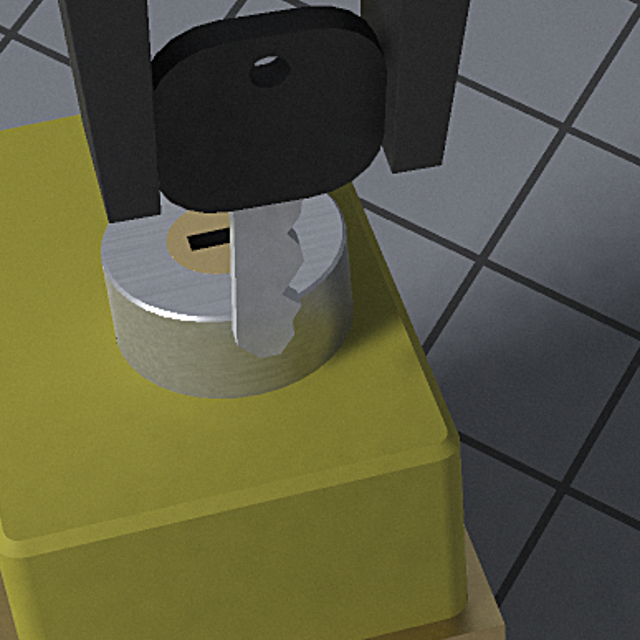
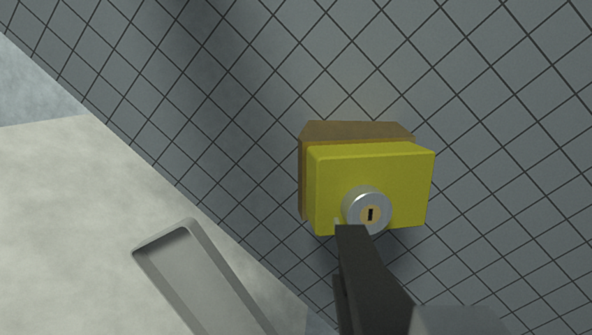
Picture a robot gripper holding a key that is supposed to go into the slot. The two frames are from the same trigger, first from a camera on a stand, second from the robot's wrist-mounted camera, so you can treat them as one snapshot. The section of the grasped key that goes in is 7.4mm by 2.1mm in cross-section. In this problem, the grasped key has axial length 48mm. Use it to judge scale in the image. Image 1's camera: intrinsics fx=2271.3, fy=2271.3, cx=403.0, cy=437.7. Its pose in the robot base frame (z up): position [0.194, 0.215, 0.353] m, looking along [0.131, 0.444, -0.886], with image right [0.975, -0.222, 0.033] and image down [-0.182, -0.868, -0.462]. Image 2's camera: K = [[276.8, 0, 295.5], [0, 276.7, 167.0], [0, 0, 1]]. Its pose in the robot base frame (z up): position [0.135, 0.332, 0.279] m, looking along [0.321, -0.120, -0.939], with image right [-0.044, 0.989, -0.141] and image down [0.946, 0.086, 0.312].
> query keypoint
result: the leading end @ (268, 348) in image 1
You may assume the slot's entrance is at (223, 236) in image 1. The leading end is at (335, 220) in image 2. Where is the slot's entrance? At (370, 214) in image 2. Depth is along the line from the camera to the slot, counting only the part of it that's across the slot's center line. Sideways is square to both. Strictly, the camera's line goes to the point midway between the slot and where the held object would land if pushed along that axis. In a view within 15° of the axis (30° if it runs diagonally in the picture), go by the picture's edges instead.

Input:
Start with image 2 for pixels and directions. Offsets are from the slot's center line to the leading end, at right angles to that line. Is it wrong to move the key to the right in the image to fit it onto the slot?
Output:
No
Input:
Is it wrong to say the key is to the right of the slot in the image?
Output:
Yes
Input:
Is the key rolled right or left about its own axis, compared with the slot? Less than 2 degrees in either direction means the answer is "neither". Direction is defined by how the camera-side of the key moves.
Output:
neither
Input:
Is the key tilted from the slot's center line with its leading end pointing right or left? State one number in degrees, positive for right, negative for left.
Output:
10
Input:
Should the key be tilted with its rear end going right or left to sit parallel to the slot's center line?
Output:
right
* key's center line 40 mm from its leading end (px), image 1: (265, 89)
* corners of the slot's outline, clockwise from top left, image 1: (186, 236), (254, 222), (259, 236), (191, 251)
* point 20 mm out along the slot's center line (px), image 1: (203, 98)
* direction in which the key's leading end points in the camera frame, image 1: [-0.04, 0.59, 0.81]
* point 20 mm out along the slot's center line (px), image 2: (386, 232)
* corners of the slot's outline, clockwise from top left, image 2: (368, 208), (373, 208), (372, 220), (367, 221)
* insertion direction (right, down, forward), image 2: [-0.18, -0.31, 0.93]
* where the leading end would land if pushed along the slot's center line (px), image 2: (334, 218)
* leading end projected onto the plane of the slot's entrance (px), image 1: (269, 359)
